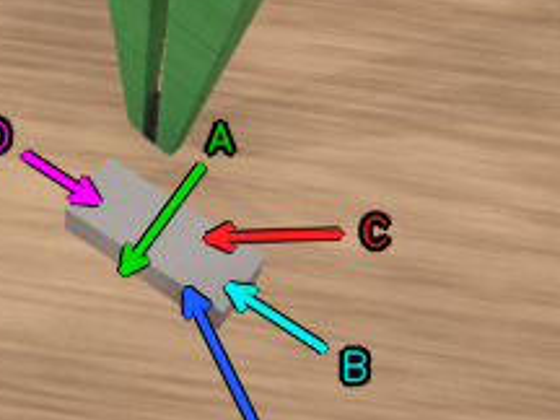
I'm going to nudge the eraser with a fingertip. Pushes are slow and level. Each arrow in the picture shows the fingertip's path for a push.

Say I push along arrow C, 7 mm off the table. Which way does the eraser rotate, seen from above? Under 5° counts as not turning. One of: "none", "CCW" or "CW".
CW
